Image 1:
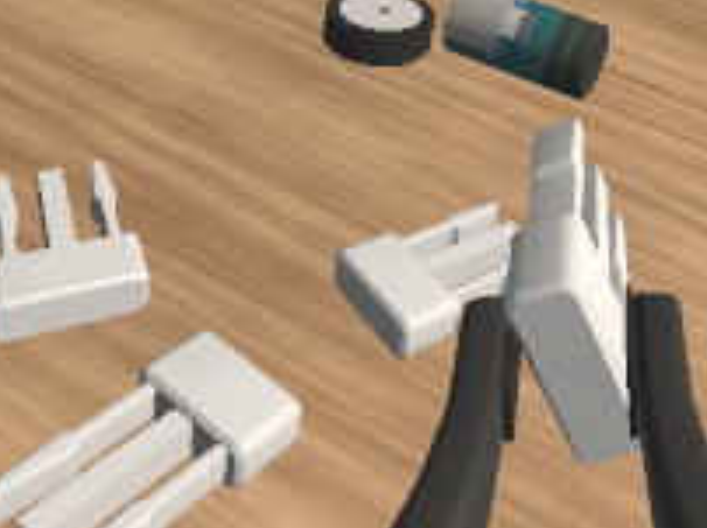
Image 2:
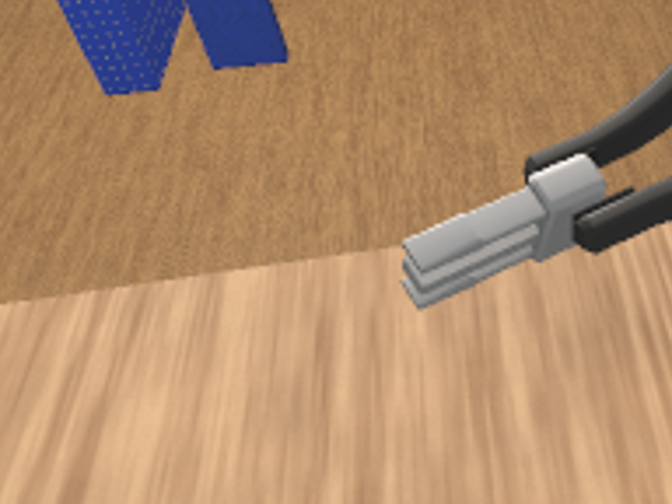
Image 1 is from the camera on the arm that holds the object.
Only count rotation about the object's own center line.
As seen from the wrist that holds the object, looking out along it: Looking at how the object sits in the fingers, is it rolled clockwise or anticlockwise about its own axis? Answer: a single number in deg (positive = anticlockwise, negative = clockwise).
19
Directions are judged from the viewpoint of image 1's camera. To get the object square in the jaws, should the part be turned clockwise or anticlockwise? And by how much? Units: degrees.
clockwise, 19 degrees
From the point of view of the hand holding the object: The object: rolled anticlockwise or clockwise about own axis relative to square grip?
anticlockwise
